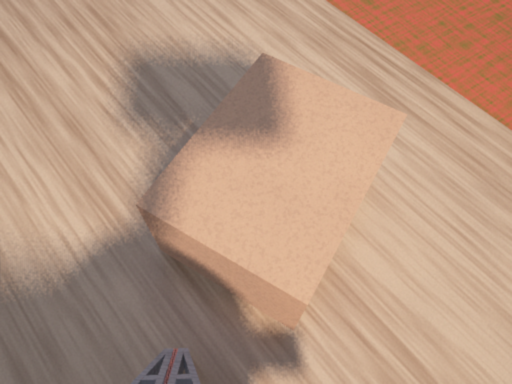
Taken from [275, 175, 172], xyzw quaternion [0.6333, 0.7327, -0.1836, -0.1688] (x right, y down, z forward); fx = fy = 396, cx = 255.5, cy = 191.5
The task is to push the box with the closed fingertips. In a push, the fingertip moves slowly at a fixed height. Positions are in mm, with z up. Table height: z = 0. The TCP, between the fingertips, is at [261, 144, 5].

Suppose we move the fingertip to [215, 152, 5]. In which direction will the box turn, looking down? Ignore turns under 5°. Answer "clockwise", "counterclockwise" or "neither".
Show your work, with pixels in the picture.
The push goes from [176, 355] to [217, 248].
In the picture, it goes mostly up.
The center of mass is at [277, 185]. Projected to the push's height, it's at [275, 205].
The push's line passes left of the center of mass.
Pushing up, left of the center of mass, turns it clockwise.
Answer: clockwise

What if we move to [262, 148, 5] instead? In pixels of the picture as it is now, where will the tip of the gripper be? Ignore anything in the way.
[185, 361]
